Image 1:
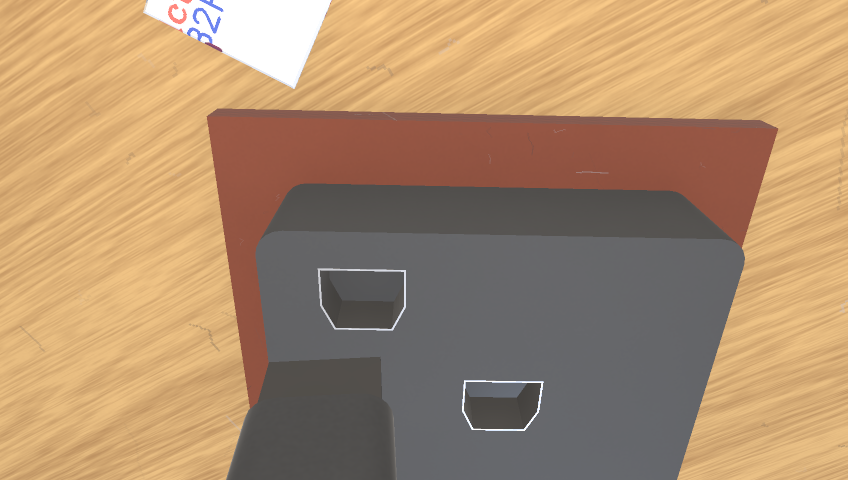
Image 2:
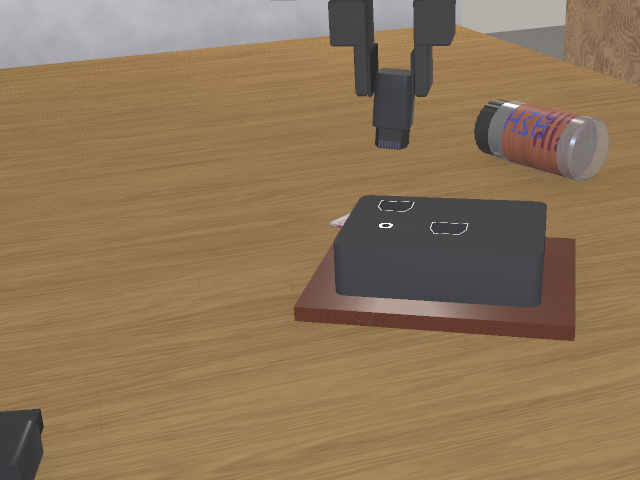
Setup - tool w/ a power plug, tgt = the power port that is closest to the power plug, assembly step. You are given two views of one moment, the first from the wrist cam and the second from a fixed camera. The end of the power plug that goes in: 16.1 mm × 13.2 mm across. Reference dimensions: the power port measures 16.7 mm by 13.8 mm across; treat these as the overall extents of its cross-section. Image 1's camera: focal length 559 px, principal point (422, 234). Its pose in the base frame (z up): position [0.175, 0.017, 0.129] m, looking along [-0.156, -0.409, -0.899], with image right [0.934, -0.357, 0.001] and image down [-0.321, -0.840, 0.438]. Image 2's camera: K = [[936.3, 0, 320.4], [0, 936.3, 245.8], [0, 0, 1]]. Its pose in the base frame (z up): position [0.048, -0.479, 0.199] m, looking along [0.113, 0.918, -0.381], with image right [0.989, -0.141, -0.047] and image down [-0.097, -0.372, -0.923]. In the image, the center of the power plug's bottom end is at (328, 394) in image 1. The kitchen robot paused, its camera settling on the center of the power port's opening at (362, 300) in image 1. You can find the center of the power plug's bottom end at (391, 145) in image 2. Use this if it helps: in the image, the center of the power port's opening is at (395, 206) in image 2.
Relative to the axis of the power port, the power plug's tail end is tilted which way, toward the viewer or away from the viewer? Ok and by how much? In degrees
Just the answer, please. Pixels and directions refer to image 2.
2° away
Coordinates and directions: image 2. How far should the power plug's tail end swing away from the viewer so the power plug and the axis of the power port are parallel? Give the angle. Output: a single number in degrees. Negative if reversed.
-2
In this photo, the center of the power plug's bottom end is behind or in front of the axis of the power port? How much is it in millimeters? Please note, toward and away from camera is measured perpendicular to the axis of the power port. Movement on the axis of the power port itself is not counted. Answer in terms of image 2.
3.4 mm behind
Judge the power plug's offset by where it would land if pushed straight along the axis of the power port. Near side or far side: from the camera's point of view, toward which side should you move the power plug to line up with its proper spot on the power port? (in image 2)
Near side
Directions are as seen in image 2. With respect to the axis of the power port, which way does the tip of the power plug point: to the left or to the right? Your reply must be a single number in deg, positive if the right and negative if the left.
-5
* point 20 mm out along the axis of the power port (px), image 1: (351, 363)
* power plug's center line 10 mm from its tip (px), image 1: (322, 443)
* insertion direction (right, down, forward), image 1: [0.00, -0.44, 0.90]
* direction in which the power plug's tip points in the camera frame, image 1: [-0.08, -0.39, 0.92]
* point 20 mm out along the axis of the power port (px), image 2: (394, 168)
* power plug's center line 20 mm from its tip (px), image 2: (393, 106)
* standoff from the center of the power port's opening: 31.1 mm
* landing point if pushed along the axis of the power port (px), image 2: (392, 203)
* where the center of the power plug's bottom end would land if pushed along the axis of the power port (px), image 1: (351, 287)
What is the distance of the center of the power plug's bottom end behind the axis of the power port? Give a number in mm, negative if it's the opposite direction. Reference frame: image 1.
-2.6
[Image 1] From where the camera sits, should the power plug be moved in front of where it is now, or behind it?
behind
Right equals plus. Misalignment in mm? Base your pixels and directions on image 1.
-2.7 mm
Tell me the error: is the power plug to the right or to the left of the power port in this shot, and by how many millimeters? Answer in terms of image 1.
To the left, 2.7 millimeters
